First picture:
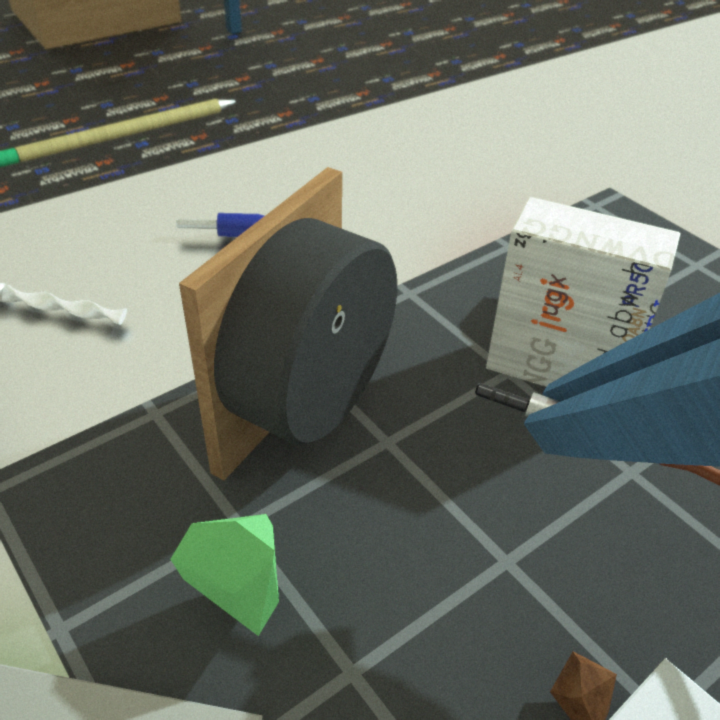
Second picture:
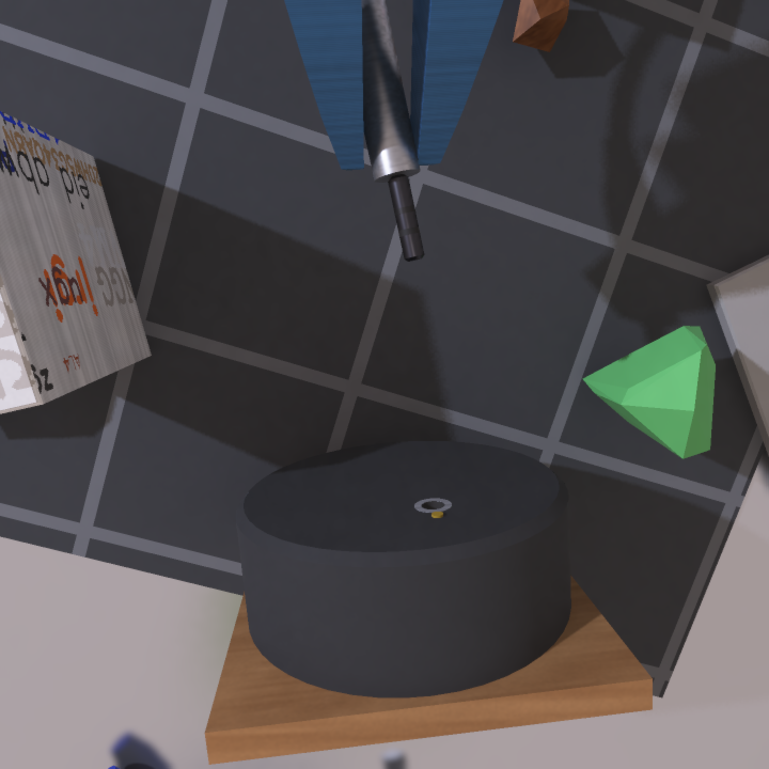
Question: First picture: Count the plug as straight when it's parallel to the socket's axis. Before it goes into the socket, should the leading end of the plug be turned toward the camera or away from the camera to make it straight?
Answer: away
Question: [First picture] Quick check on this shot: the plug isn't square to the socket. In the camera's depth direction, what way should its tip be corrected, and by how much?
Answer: Away from the camera, 7.6°
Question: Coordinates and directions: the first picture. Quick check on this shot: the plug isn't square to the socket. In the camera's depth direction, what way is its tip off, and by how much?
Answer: Toward the camera, 7.6°
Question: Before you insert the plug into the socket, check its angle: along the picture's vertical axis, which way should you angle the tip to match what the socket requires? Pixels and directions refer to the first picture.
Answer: Up
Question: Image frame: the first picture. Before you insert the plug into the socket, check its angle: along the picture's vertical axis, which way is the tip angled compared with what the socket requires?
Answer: Down
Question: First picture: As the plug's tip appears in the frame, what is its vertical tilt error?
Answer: Tip tilted down
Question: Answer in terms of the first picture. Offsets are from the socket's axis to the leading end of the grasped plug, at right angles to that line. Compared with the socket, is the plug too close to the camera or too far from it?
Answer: Too far
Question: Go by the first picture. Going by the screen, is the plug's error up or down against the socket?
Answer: The error is down on the screen.
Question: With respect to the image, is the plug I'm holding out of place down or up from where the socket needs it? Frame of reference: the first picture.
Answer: down
